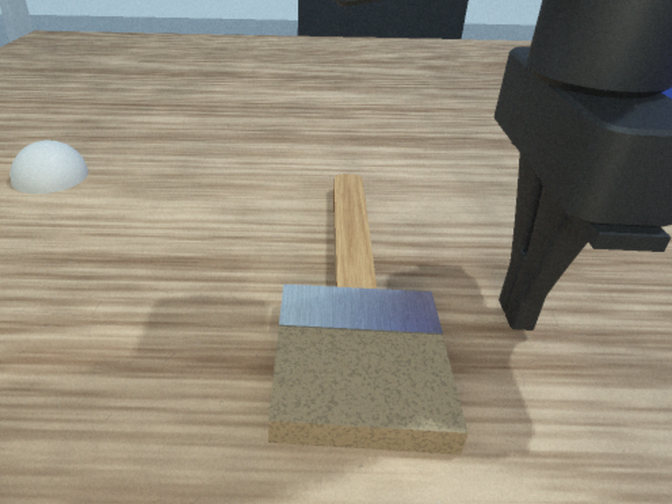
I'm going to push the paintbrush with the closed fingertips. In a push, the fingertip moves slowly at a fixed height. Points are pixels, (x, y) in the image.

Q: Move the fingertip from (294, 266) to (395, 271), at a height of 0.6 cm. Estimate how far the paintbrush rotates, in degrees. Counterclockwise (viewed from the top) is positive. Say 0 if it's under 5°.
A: -25

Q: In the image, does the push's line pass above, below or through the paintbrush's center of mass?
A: Above it

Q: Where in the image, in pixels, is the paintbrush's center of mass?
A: (356, 304)
